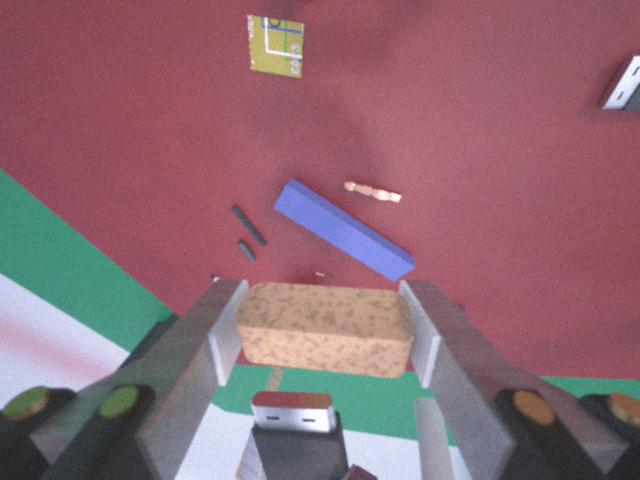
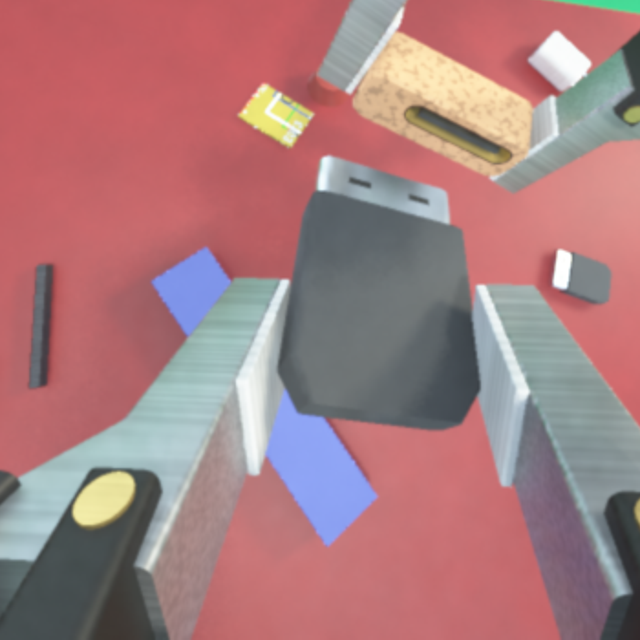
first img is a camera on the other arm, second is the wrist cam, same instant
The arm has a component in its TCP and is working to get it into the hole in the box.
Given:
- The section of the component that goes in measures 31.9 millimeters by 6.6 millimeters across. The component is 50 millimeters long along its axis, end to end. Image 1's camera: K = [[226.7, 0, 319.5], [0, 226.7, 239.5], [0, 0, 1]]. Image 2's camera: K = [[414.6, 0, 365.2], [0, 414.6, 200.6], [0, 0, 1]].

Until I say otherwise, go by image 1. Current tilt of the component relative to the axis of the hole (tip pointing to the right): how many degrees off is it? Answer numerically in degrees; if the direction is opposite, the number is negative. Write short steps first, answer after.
Tip at (290, 399)
30 mm back along its center line: (304, 454)
If it were straight, that would be at (296, 435)
The difference has a component of 7.7 px to the right
At about 2.36 px/mm, that's 7.7 / 2.36 = 3.3 mm
Its rear end leans asin(3.3 / 30) = 6° that way, so its tip points to the left
Answer: -6

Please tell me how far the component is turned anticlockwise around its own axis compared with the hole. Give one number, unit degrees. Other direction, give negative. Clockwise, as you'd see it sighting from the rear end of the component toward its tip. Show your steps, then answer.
Across its tip, its midline runs from (252, 397) to (332, 401)
Matched to the hole, that would run from (251, 398) to (332, 400)
So it's rolled about 1° anticlockwise
Answer: 1

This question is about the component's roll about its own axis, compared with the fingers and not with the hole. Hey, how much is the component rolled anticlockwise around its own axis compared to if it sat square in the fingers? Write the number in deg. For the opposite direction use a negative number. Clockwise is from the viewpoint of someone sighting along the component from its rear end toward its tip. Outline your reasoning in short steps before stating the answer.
Across its tip, its midline runs from (252, 397) to (332, 401)
Square in the fingers, that would run from (261, 383) to (326, 418)
So it's rolled about 23° clockwise
Answer: -23

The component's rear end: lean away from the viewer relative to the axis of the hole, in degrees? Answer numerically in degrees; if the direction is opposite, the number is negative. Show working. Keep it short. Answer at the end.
Tip at (290, 399)
30 mm back along its center line: (304, 454)
If it were straight, that would be at (296, 435)
The difference has a component of 21.7 px toward the viewer
At about 2.98 px/mm, that's 21.7 / 2.98 = 7.3 mm
Its rear end leans asin(7.3 / 30) = 14° that way, so its tip points away from the viewer
Answer: -14
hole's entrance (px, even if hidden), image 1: (339, 350)
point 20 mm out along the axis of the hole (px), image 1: (338, 384)
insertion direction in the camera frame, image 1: [-0.02, -0.87, -0.49]
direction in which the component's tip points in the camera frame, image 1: [-0.15, -0.95, -0.27]
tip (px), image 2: (384, 181)
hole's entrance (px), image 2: (458, 136)
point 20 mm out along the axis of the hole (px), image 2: (446, 195)
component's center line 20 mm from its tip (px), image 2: (383, 256)
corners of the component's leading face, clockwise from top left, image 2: (323, 152), (451, 191), (437, 206), (314, 171)
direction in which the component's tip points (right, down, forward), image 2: [0.04, -0.78, 0.62]
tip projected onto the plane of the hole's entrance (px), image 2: (408, 100)
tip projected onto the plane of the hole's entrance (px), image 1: (283, 355)

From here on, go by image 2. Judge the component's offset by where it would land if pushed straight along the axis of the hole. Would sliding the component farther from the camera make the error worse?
No

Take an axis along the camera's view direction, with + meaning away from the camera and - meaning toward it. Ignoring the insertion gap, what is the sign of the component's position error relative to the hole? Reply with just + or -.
-
